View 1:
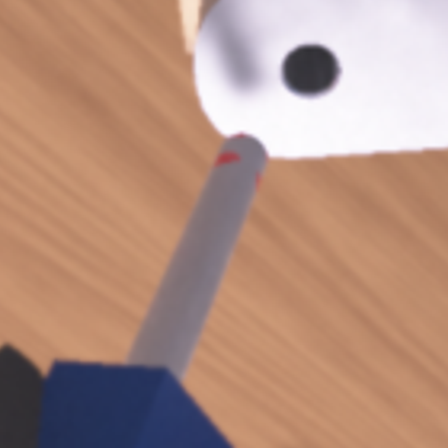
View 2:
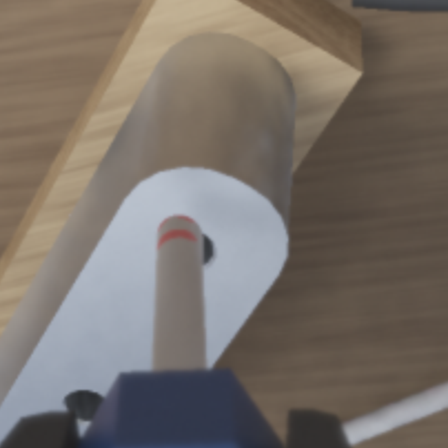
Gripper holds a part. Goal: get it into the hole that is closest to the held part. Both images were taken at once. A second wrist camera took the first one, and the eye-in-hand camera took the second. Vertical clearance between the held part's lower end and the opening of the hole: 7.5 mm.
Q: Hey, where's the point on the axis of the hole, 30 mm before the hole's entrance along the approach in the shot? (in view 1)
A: (321, 266)
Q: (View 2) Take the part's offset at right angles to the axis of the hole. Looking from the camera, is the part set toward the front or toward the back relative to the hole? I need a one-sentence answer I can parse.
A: It is set toward the front.
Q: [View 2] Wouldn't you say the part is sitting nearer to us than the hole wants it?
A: Yes
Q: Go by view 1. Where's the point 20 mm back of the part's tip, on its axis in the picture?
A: (187, 289)
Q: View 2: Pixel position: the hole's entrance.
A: (189, 251)
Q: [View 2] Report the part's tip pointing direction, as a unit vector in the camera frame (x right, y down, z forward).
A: [-0.13, -0.50, 0.86]
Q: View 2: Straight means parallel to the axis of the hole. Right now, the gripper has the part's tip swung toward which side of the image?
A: Left
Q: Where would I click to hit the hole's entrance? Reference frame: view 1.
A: (310, 71)
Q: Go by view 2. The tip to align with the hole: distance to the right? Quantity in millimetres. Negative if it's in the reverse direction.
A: 1.3
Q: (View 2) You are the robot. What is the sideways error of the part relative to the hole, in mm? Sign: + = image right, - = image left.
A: -1.3 mm
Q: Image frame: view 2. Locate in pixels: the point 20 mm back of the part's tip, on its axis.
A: (179, 335)
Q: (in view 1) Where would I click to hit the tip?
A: (244, 154)
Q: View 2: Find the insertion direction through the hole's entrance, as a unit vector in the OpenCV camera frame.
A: [-0.01, -0.65, 0.76]
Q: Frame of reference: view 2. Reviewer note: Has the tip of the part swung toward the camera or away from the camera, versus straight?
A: The tip has swung 11.1° away from the camera.
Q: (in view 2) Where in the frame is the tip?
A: (179, 235)
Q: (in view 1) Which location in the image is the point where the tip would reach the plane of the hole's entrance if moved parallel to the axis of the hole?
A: (245, 111)
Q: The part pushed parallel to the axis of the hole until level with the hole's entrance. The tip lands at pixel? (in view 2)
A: (187, 193)
